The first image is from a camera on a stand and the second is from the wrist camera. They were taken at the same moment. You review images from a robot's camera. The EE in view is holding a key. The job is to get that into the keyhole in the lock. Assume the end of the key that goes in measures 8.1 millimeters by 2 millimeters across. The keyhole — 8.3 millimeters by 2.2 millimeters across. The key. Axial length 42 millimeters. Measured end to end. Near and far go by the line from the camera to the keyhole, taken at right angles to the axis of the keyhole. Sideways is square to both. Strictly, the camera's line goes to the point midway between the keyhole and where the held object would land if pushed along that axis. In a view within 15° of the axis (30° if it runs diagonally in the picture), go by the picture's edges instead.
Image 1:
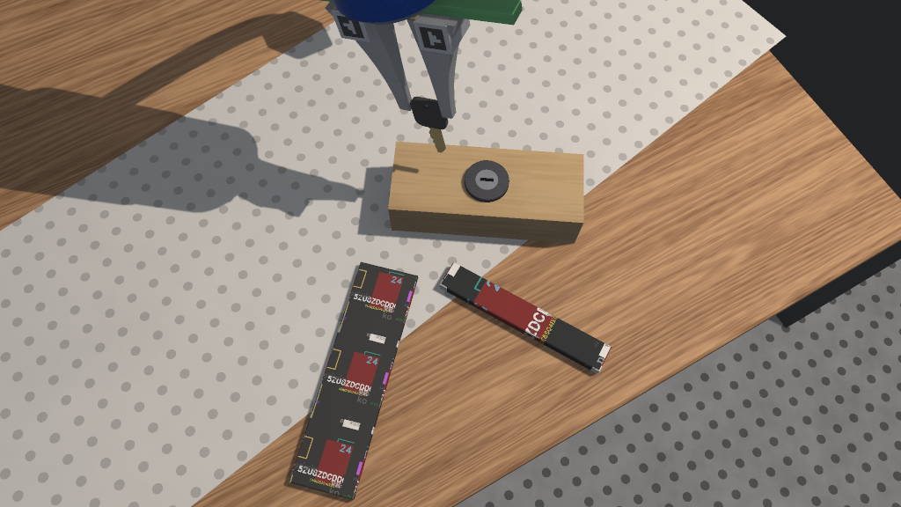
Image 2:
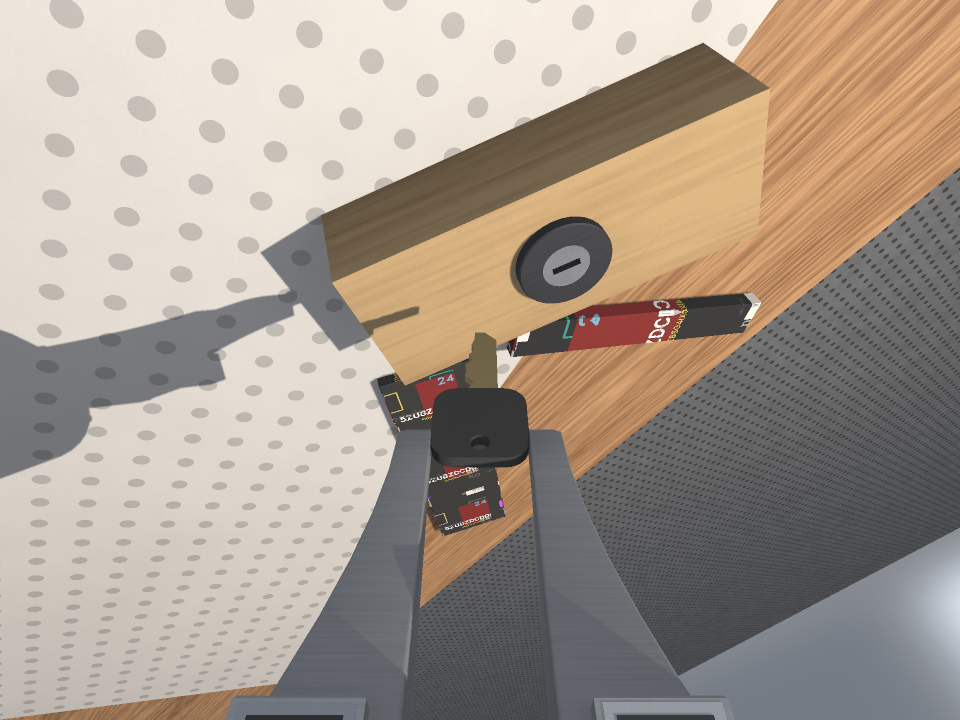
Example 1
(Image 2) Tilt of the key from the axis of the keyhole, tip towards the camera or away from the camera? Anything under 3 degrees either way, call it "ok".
Away

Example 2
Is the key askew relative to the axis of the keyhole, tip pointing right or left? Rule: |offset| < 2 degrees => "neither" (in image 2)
Right

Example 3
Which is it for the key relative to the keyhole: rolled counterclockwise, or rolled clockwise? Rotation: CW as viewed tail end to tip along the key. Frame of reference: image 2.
Clockwise

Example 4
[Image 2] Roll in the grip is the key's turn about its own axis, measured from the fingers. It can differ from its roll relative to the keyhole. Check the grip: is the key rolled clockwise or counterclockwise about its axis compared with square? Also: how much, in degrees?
0 degrees

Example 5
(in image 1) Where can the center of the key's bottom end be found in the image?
[440, 151]

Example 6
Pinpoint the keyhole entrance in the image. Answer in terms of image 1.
[486, 179]

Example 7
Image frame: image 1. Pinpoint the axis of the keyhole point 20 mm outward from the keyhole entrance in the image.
[488, 163]

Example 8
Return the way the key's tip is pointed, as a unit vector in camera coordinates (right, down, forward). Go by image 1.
[0.18, 0.56, 0.81]

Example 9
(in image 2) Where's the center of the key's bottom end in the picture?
[479, 335]

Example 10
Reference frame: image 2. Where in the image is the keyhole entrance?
[566, 266]

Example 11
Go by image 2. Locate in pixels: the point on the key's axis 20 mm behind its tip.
[479, 389]

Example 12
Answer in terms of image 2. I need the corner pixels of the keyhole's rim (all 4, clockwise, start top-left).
[552, 269], [579, 257], [581, 263], [553, 275]

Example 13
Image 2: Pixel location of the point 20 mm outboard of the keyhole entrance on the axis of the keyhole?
[594, 312]

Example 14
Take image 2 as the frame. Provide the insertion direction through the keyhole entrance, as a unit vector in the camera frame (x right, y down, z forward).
[-0.27, -0.71, 0.65]

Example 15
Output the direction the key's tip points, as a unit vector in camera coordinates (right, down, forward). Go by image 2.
[0.00, -0.64, 0.77]

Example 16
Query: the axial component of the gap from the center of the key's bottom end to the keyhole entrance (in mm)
18.1

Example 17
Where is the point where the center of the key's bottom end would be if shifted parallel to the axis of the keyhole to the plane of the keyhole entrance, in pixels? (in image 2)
[462, 290]

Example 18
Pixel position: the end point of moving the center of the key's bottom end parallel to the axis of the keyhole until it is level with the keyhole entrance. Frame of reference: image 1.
[440, 166]
